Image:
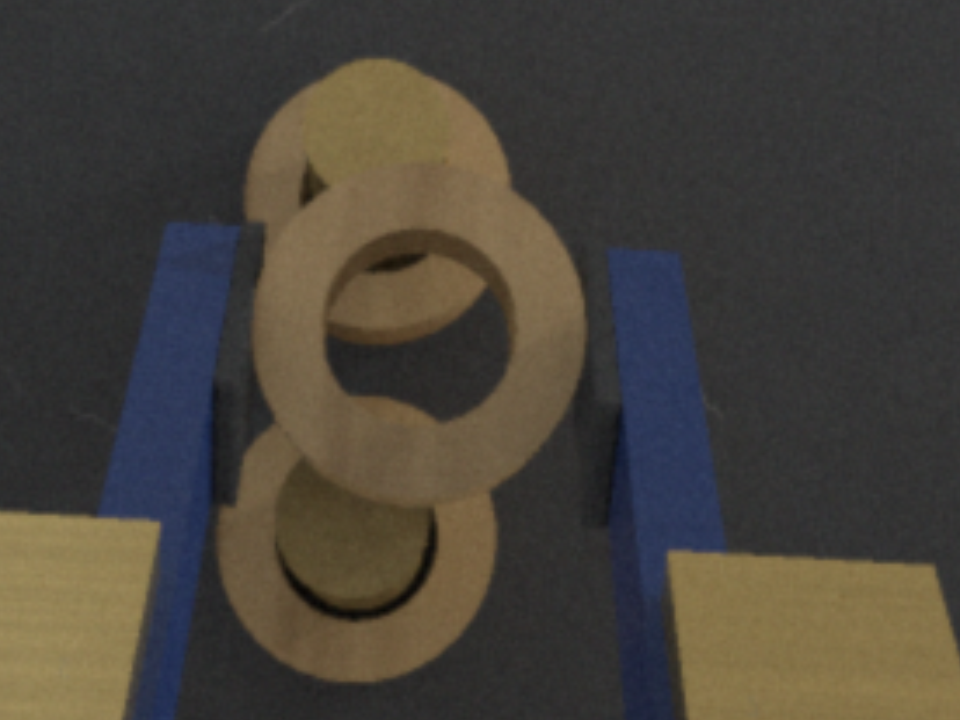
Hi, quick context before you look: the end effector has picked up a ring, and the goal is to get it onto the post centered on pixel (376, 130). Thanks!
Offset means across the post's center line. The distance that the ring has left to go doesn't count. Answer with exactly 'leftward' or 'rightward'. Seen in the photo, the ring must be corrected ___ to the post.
leftward

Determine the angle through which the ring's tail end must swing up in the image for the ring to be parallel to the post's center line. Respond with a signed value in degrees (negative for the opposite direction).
0

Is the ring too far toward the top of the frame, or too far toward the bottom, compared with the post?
Too far toward the bottom

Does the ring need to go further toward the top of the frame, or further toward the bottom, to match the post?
Further toward the top

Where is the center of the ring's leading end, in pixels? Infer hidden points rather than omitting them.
(417, 345)

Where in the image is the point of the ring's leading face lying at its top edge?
(417, 190)

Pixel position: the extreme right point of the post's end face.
(450, 130)

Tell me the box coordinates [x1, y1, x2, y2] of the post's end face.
[303, 59, 449, 202]

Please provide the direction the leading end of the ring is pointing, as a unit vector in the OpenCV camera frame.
[-0.02, 0.30, 0.95]

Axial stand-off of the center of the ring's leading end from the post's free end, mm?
Hard to tell when looking along the axis: about 0 to 14 mm. A look from the side would help.

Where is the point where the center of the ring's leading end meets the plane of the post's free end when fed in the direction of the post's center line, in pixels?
(417, 348)
